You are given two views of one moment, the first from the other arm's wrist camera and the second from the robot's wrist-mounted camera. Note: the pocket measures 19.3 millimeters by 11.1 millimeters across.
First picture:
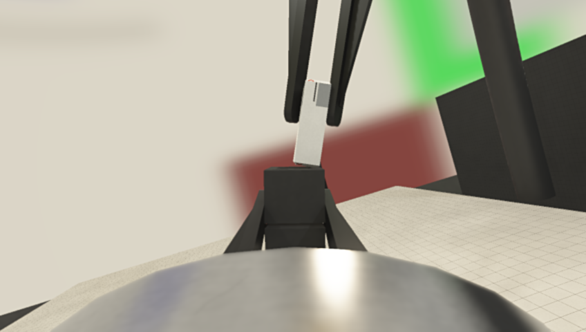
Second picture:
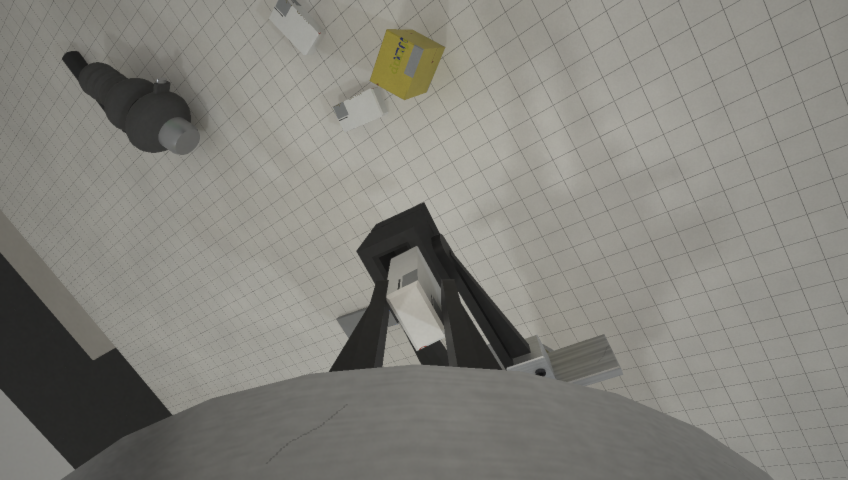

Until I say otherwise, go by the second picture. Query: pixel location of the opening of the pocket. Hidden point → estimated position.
(404, 276)

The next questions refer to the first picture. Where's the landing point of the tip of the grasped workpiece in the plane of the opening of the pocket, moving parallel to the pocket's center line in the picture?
(305, 167)

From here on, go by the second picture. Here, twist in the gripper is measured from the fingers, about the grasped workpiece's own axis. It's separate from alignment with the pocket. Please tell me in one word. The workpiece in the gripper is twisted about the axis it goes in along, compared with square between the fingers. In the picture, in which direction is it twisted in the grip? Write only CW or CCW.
CCW

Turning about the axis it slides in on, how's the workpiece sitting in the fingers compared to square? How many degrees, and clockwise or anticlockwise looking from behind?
27.6 degrees anticlockwise

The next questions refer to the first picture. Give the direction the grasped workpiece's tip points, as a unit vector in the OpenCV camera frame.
[-0.14, 0.99, 0.02]

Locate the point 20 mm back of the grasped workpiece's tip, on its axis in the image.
(311, 117)

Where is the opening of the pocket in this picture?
(294, 167)

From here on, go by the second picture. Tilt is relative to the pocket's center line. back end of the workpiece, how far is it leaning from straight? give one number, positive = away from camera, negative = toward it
-6.6°

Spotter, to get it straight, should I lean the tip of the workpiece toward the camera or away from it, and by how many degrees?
Toward the camera, 6.6°

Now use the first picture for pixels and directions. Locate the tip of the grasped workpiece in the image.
(305, 165)

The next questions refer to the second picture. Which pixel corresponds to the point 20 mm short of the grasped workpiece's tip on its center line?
(416, 297)

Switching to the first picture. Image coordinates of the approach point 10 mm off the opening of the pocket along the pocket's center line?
(293, 143)

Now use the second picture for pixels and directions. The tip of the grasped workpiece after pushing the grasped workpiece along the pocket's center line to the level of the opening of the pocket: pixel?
(417, 273)

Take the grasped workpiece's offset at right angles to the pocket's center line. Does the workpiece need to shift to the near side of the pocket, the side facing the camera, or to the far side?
far

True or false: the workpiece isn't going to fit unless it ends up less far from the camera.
False

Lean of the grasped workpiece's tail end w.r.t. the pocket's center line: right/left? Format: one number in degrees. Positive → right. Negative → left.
6.2

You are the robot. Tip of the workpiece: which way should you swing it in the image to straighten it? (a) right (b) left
a

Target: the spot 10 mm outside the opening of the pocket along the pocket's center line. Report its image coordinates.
(399, 290)

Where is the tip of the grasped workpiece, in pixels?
(416, 274)

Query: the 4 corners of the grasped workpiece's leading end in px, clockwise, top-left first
(395, 259), (415, 248), (437, 288), (417, 298)

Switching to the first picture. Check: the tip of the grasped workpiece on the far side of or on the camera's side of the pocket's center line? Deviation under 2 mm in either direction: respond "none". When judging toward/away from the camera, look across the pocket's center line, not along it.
none
